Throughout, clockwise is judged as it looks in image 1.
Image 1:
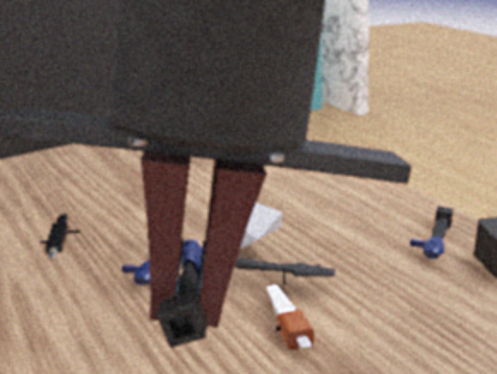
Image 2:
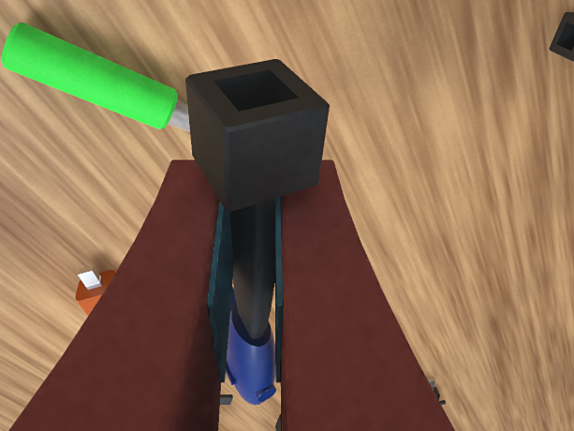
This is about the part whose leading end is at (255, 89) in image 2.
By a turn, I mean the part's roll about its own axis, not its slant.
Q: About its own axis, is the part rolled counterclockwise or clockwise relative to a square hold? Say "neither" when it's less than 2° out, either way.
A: counterclockwise
